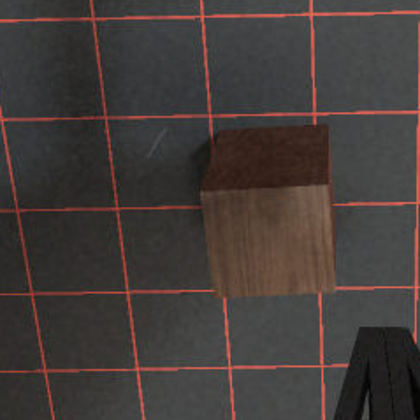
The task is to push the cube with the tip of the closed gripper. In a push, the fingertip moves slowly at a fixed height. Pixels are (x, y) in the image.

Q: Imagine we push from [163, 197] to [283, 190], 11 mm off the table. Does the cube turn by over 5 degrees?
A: No.
